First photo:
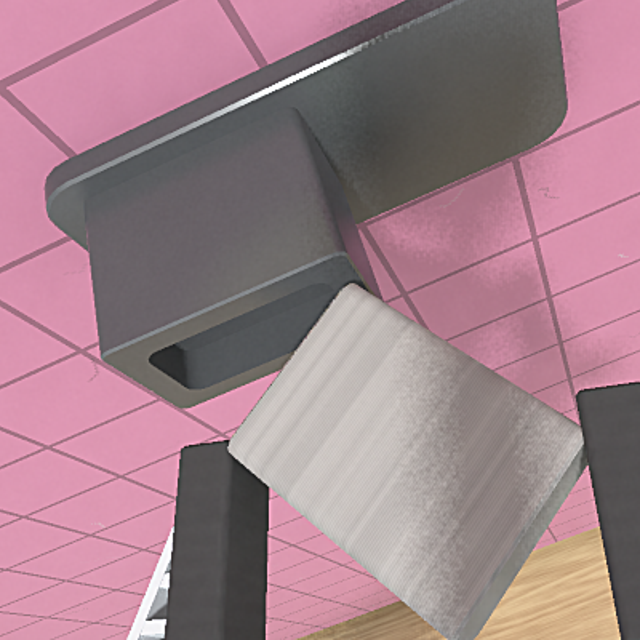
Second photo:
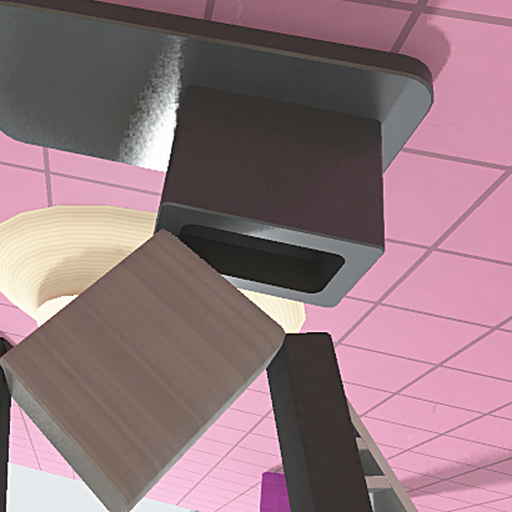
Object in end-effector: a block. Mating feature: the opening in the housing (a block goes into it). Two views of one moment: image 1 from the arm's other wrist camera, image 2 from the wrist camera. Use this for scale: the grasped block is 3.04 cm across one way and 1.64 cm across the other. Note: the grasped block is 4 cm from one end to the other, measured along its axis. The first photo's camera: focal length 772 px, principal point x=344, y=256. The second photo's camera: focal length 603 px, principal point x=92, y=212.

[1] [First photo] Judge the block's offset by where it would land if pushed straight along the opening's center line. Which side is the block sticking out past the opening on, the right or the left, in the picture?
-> right
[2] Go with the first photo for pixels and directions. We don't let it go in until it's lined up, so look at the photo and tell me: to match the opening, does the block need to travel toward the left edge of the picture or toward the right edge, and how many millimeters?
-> Toward the left edge, 6.3 mm
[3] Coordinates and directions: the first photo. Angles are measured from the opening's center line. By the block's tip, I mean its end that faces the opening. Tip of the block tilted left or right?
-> Left
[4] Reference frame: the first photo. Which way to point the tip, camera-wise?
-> Toward the camera.
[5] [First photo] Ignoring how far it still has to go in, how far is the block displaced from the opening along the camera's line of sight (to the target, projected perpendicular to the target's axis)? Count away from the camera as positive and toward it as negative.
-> -2.1 mm
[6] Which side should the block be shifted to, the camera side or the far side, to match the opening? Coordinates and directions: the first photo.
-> The far side, 2.1 mm.
